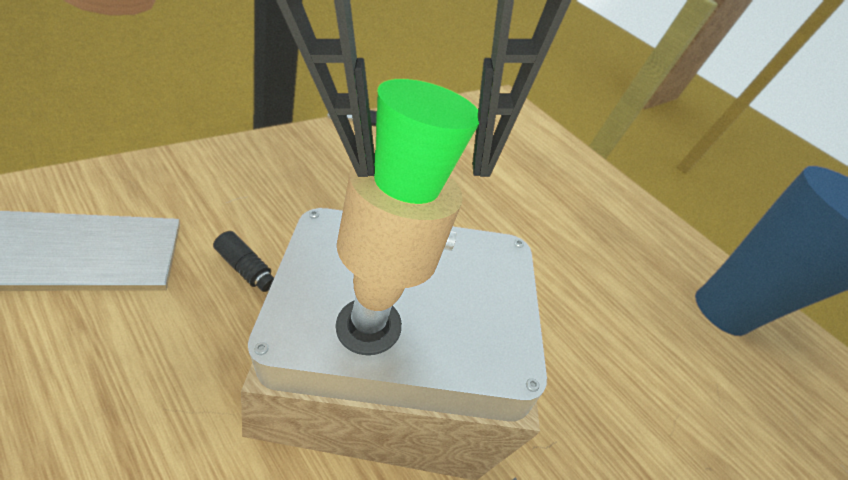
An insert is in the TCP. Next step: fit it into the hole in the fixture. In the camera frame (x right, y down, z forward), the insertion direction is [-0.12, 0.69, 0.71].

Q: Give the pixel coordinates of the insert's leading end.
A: (367, 322)

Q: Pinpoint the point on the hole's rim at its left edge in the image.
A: (348, 322)

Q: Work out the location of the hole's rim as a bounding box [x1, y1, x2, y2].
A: [348, 306, 389, 340]

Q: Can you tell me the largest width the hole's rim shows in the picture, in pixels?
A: 41 px

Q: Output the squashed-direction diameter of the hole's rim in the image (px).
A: 34 px

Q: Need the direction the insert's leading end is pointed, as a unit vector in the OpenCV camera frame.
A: [-0.26, 0.75, 0.61]

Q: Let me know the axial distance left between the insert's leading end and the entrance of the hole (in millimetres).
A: 1.0 mm

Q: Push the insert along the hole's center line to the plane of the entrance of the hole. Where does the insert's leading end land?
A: (367, 324)

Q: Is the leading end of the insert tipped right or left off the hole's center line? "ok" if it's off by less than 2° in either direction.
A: Left

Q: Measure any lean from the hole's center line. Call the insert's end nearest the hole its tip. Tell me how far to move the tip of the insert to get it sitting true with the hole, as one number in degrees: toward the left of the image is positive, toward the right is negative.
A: -9°

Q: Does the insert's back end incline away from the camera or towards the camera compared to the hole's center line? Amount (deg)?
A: Away, 6°

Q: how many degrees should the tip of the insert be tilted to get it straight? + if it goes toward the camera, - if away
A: -6°
